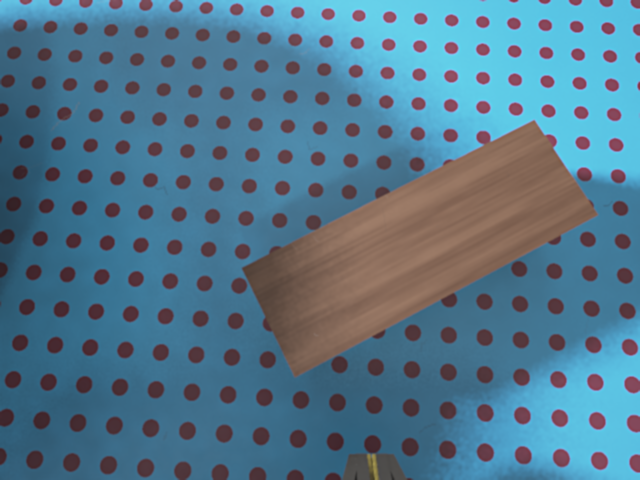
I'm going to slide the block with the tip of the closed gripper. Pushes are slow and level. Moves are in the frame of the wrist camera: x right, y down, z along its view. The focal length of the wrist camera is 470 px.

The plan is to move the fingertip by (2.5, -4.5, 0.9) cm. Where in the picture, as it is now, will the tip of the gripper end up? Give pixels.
(470, 264)

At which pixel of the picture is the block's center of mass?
(410, 252)

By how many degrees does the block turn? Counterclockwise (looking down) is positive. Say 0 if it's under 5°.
10
